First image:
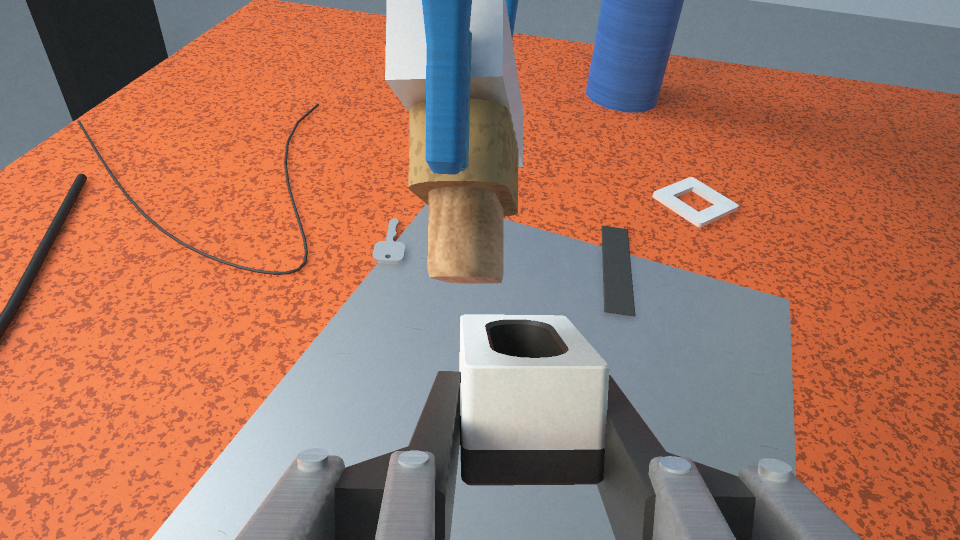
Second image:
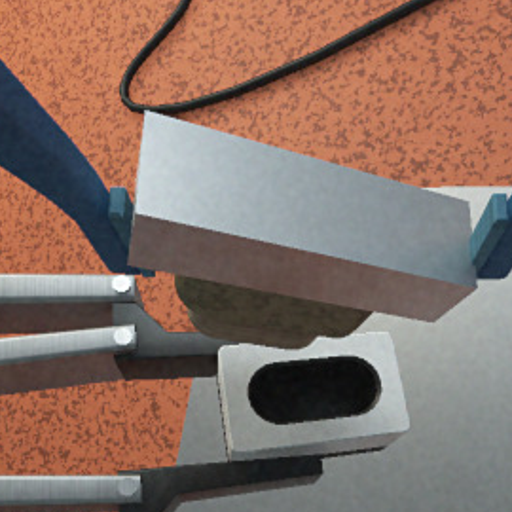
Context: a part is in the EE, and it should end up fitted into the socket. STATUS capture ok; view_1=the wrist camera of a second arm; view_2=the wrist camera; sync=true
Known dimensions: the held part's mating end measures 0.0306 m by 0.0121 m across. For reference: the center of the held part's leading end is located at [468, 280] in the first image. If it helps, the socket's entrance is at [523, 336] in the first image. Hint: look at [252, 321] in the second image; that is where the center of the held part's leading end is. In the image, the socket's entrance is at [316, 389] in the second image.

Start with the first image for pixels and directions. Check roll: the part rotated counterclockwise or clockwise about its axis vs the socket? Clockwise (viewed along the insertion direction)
clockwise

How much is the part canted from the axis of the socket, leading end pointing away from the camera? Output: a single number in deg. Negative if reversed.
-12

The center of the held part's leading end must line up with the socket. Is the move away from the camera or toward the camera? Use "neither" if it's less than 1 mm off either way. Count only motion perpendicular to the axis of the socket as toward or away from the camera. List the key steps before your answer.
The first image: leading end at [468, 280], socket at [523, 336]
The second image: leading end at [252, 321], socket at [316, 389]
Let g be the gap along the axis, d the offset away from the first image's camera, and s the offset to the right in the first image
s ≈ -12.0 mm
In the first image it looks 10.4 mm out along the axis: 0.97 g + 0.24 d + 0.01 s = 10.4
In the second image it looks -20.4 mm across the axis (right is positive): 0.84 d + 0.55 s = -20.4
Solving: g = 14.9 mm, d = -16.4 mm
=> away

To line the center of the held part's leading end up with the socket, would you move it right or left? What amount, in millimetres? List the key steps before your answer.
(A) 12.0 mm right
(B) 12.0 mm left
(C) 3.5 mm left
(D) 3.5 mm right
Leading end at [468, 280], socket at [523, 336]
Gap along the axis ≈ 15.0 mm
Pushed straight in, it lands at [466, 354]
Its miss has a component of 56.3 px left
Scale that way ≈ 4.71 px/mm
Offset = 56.3 / 4.71 = 12.0 mm
=> A
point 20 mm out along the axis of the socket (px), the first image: [526, 248]
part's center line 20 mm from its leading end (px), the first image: [469, 179]
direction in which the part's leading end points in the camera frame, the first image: [-0.01, 1.00, -0.07]
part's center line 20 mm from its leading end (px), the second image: [279, 278]
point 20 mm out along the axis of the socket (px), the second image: [331, 361]
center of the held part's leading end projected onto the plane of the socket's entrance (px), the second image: [248, 346]
